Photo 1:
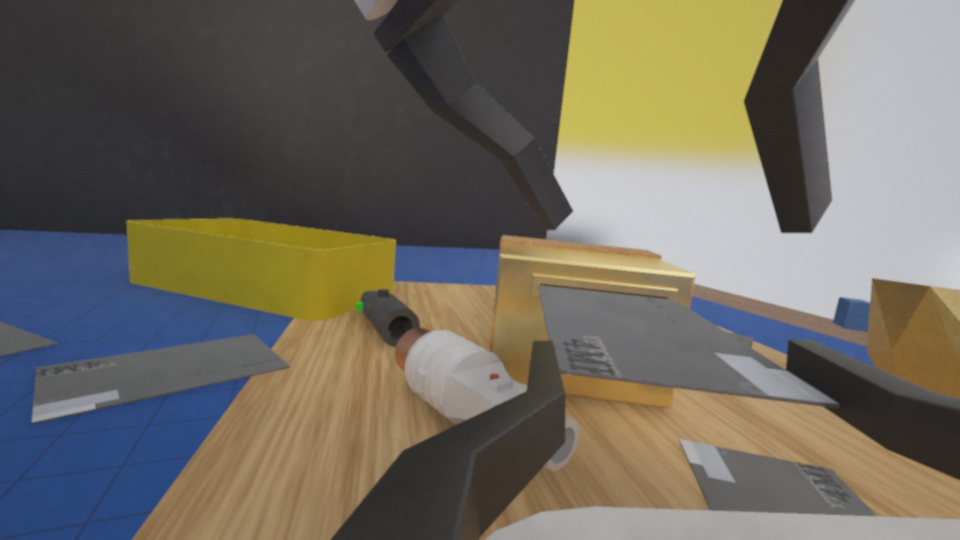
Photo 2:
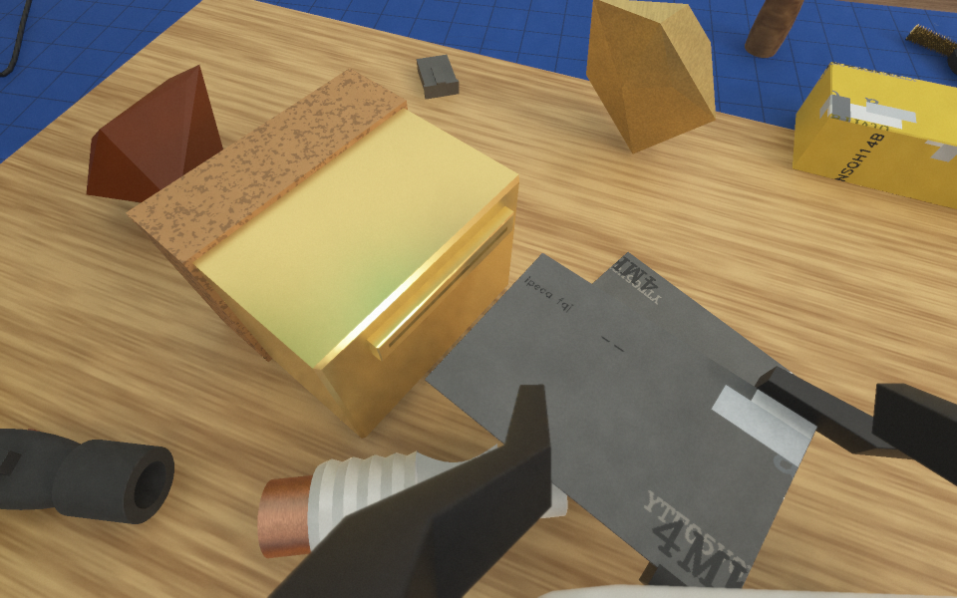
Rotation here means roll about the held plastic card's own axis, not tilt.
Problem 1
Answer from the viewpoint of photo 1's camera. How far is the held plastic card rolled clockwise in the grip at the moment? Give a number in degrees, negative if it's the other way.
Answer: 7.4
